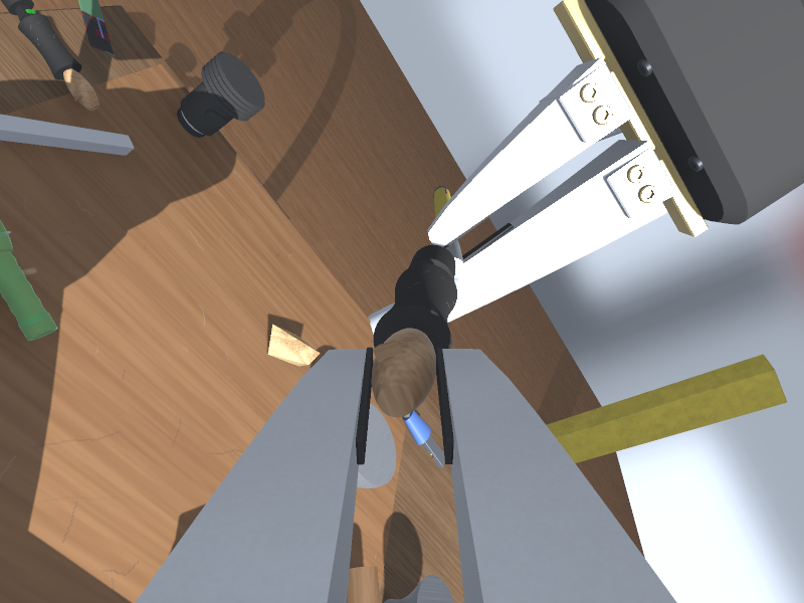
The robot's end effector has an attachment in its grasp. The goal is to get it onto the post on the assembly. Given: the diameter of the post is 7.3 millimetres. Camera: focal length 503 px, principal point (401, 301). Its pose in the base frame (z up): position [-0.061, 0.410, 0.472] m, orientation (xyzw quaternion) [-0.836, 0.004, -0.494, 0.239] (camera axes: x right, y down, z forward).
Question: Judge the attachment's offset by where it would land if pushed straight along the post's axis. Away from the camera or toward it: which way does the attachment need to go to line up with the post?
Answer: away
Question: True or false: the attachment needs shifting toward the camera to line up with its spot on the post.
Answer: False
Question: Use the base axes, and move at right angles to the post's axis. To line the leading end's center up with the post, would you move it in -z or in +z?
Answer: +z
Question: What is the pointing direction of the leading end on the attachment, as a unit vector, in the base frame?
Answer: [0.76, 0.64, -0.11]
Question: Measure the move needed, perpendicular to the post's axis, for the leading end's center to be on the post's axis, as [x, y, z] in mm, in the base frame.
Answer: [3.6, -2.4, 5.2]
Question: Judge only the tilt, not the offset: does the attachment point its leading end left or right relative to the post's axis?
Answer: right
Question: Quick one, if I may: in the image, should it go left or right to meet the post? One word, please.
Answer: right
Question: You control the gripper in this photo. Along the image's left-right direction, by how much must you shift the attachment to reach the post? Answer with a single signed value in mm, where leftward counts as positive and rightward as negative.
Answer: -7 mm
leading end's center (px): (433, 266)
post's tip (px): (453, 268)
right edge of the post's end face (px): (464, 267)
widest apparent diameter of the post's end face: 22 px
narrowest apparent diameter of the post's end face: 21 px
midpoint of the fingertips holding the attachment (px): (404, 357)
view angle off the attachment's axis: 17.1°
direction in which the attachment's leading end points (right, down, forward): [0.14, -0.35, 0.93]
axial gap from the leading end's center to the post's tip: 1 mm
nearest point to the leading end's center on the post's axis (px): (453, 269)
